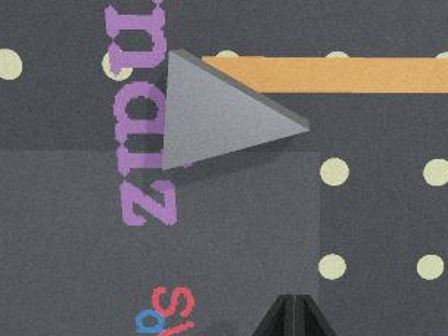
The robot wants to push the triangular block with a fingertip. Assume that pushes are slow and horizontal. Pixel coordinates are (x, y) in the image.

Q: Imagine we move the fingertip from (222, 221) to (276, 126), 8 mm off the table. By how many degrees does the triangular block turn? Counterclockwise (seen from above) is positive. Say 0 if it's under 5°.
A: 30
